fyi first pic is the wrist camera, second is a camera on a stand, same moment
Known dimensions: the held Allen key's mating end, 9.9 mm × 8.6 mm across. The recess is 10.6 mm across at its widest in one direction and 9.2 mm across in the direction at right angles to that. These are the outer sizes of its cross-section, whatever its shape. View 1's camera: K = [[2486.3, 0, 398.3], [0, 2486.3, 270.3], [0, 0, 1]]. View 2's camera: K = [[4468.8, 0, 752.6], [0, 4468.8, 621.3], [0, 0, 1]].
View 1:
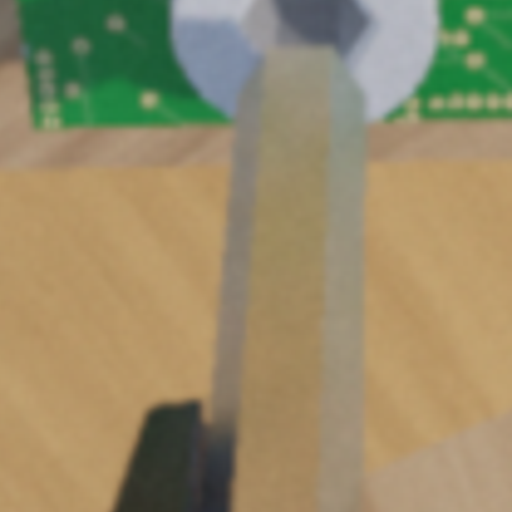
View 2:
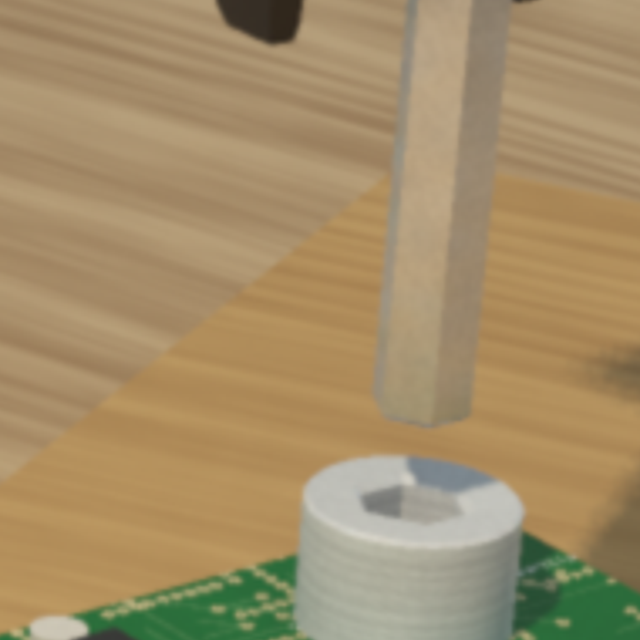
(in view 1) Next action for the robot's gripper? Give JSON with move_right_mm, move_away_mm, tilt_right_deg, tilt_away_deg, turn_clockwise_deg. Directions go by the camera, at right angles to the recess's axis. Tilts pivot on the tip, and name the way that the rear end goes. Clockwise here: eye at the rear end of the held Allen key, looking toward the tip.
{"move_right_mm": 0.0, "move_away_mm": -0.2, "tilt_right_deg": 0, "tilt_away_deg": 0, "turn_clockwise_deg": 0}
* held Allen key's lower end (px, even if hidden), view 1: (301, 90)
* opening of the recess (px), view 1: (304, 28)
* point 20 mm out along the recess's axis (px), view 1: (298, 168)
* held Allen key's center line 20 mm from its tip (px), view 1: (294, 241)
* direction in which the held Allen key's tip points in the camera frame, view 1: [-0.01, -0.59, 0.81]
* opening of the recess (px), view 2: (414, 498)
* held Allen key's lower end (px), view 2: (420, 410)
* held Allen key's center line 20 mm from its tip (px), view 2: (439, 212)
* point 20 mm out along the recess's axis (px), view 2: (431, 304)
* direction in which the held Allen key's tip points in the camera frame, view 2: [-0.12, 0.90, 0.42]
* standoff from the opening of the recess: 9 mm
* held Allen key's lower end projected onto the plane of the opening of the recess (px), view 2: (412, 497)
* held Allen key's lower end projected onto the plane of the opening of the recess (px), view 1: (304, 29)
